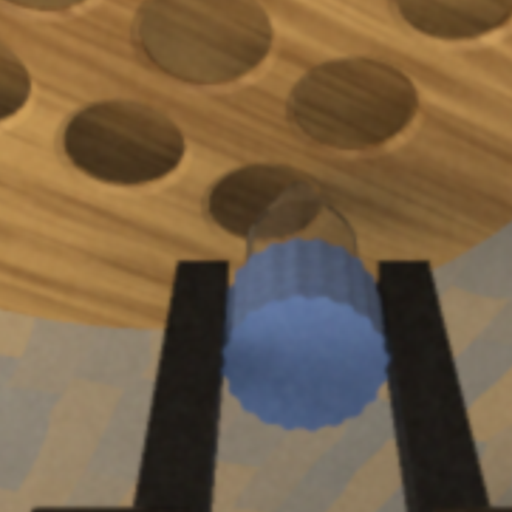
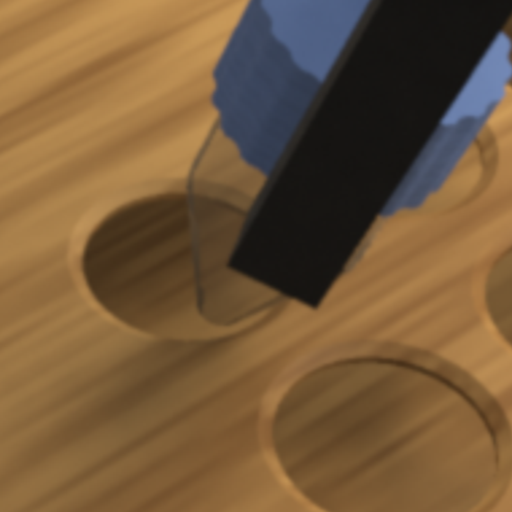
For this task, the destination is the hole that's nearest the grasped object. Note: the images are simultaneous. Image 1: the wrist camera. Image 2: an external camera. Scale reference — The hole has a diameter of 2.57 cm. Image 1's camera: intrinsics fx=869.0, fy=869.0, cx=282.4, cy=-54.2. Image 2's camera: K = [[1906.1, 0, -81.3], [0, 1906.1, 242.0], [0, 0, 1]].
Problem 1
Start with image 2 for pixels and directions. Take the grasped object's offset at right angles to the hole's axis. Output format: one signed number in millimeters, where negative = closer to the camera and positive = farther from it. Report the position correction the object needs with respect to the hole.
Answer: 8.7
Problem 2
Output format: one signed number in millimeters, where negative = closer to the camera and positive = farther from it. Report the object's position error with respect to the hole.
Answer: -8.7
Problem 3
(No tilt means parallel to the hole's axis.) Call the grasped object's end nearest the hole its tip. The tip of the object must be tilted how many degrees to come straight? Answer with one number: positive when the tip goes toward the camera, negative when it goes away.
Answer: +3°
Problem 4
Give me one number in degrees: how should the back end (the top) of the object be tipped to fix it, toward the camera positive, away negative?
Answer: -3°
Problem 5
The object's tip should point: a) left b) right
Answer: b
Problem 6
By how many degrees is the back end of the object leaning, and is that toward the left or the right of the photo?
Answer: 15°, toward the right.
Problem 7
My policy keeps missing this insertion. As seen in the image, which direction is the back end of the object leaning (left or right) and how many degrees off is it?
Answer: Right, 15 degrees
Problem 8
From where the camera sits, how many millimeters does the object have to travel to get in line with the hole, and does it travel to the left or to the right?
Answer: 4.9 mm, to the left
